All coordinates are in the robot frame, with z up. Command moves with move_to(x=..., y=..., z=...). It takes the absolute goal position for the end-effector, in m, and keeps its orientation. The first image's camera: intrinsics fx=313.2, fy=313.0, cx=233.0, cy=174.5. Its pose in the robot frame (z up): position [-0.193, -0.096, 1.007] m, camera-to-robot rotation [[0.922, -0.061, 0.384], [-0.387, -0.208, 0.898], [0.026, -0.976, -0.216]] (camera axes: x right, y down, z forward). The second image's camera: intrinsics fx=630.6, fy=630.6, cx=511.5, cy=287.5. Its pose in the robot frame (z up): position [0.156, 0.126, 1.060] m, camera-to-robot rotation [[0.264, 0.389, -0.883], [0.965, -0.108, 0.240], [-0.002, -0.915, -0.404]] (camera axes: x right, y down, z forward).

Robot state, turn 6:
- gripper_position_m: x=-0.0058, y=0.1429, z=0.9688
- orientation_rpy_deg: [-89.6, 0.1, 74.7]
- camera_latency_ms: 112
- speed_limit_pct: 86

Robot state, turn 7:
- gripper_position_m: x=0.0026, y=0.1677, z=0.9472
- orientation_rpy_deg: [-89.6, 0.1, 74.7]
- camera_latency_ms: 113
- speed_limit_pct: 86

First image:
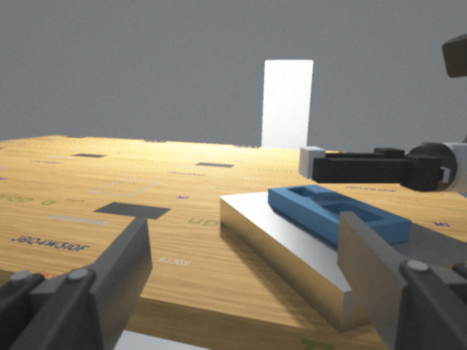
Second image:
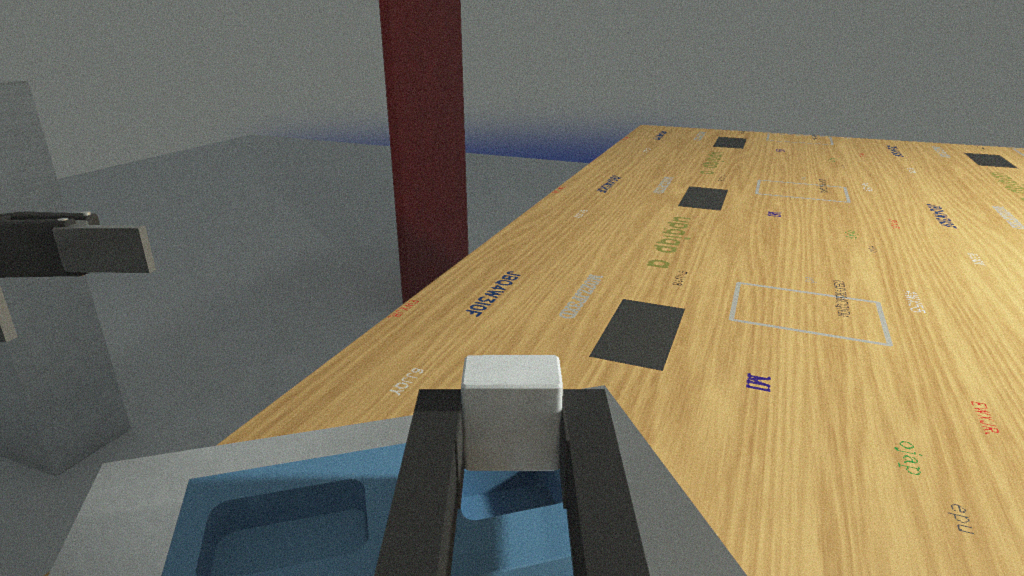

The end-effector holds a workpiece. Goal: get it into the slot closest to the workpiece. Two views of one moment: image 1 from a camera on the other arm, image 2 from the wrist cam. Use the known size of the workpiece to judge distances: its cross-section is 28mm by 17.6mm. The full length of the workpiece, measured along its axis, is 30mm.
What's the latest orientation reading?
[-89.6, 0.1, 74.7]
